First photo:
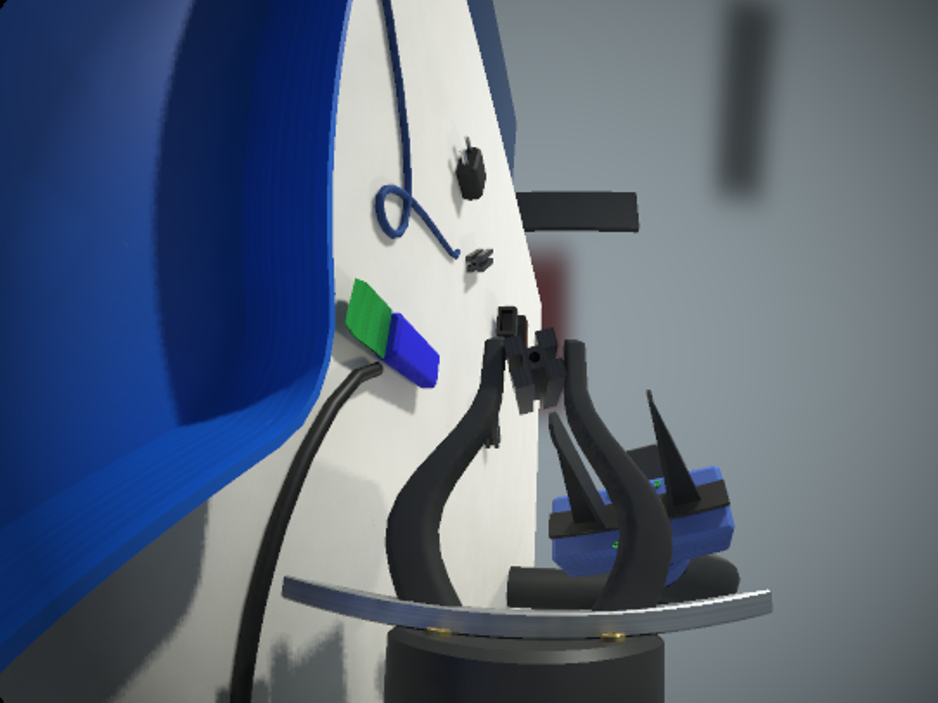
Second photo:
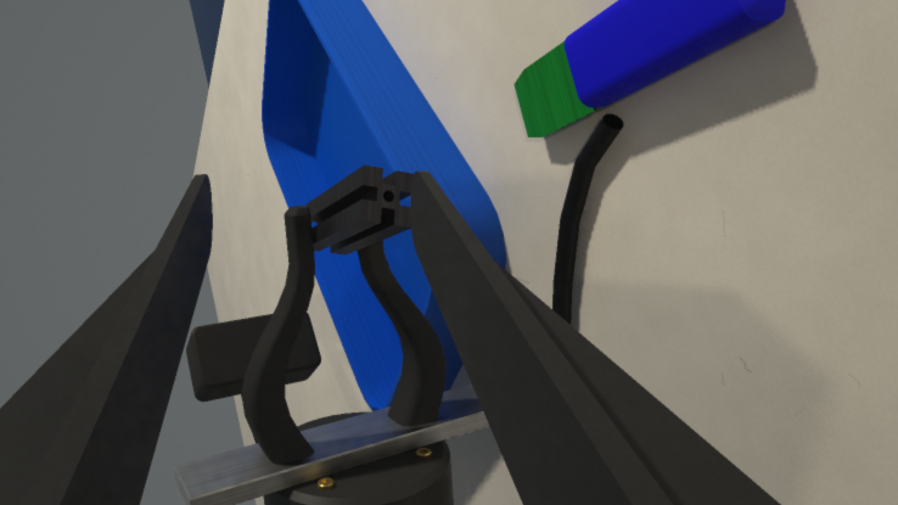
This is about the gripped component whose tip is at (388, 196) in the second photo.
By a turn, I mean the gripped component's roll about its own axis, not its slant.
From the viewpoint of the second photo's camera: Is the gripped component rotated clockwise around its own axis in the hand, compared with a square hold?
yes
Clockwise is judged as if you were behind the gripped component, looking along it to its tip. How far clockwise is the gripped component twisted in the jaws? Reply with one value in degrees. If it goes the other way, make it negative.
-16
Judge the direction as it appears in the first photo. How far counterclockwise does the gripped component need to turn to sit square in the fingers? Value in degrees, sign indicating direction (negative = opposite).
-16
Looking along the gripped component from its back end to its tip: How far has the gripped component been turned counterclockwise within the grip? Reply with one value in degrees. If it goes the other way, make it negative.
16
